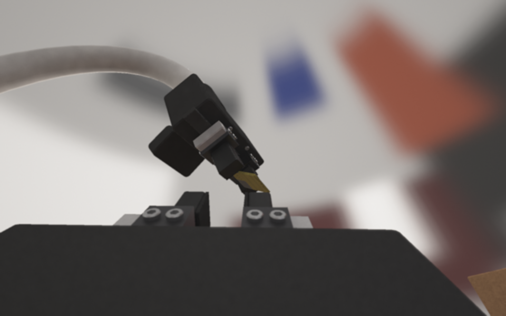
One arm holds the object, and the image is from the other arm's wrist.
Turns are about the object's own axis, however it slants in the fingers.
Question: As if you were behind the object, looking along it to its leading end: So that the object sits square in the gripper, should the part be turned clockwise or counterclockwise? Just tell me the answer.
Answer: Clockwise
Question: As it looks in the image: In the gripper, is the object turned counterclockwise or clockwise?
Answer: Clockwise
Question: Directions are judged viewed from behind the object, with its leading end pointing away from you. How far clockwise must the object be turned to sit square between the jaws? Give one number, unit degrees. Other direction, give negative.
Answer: +8
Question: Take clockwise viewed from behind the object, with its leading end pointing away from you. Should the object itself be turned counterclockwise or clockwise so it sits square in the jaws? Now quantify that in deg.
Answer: 8° clockwise
